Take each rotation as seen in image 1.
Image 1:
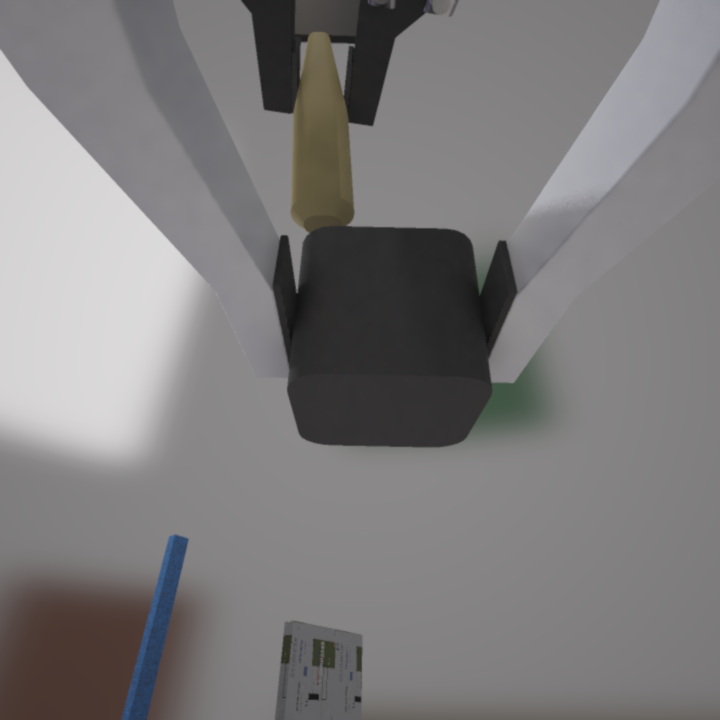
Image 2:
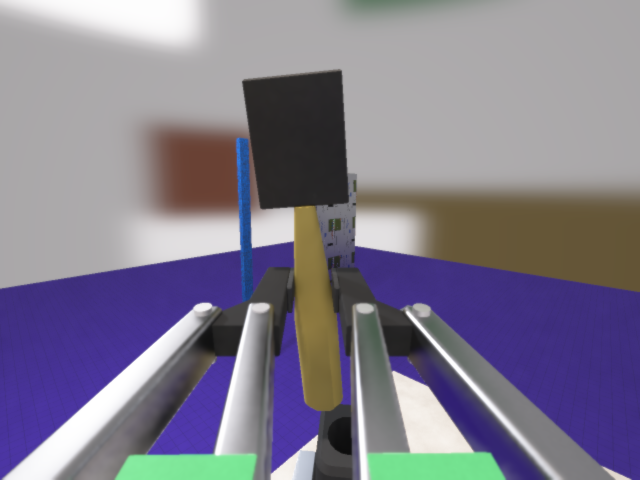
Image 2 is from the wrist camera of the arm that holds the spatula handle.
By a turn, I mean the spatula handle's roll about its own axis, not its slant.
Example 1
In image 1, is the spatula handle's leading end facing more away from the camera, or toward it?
Toward
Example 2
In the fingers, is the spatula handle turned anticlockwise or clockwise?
Anticlockwise
